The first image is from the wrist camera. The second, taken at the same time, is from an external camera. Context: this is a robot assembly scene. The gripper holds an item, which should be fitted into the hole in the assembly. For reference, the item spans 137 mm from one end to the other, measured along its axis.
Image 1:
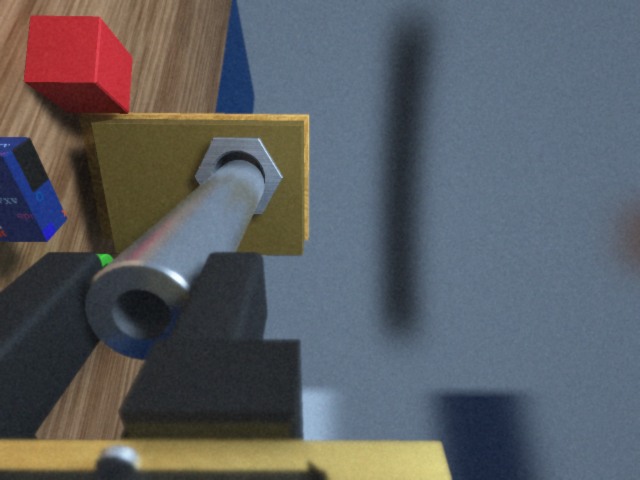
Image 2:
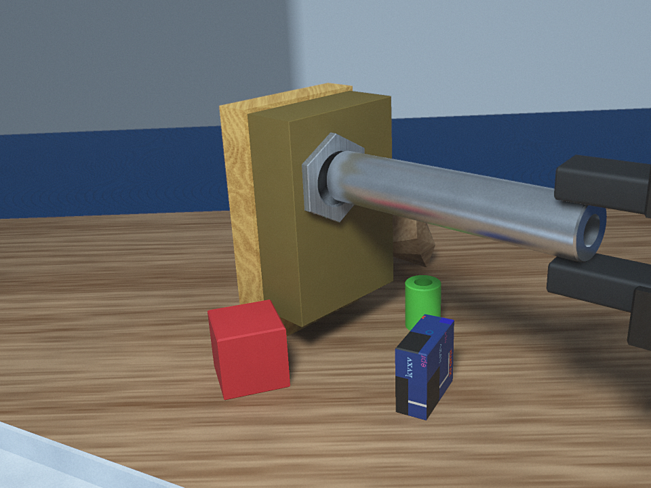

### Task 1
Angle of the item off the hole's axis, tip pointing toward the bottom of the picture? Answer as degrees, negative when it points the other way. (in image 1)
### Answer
0.3
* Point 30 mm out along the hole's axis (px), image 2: (380, 189)
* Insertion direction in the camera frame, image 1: [0.00, -0.36, 0.93]
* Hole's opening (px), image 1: (238, 177)
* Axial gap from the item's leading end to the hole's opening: 2 mm
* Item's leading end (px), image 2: (344, 176)
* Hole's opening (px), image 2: (338, 179)
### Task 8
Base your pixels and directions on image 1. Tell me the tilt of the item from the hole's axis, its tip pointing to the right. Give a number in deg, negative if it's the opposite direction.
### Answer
-1.2
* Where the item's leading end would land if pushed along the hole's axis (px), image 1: (240, 183)
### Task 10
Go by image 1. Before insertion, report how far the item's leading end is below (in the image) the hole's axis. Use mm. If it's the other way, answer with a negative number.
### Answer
3
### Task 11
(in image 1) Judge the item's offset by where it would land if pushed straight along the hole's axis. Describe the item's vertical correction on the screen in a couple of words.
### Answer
Move it up
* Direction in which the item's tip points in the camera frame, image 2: [-0.69, -0.22, 0.68]
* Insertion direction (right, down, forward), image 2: [-0.70, -0.24, 0.67]
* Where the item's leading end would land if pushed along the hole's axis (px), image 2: (342, 175)
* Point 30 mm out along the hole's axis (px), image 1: (226, 190)
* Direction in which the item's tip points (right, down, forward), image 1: [-0.02, -0.35, 0.94]
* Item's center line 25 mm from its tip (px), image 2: (380, 183)
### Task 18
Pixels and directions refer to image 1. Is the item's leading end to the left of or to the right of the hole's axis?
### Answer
Right
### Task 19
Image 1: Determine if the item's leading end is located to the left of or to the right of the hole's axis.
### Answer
Right
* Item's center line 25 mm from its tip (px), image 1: (231, 195)
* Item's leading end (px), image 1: (240, 184)
